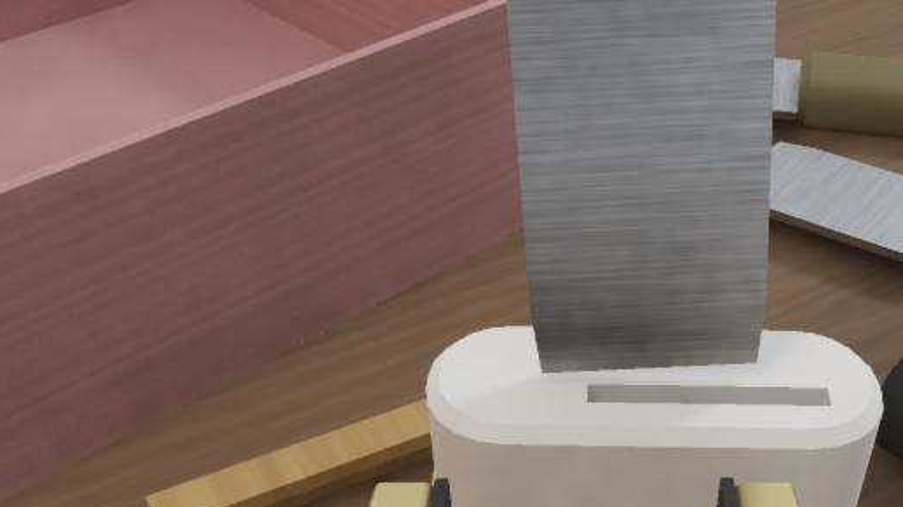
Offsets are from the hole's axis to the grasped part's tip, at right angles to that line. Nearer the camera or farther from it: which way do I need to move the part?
Nearer the camera.
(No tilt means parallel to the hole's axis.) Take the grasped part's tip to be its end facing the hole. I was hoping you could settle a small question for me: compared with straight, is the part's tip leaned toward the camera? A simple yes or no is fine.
Yes
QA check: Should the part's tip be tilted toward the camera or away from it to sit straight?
The tip should be tilted 16° away from the camera.
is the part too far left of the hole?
yes
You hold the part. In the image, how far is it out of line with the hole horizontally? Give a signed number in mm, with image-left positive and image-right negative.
+7.6 mm
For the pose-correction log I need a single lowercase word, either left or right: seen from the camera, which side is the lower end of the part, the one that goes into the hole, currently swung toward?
right
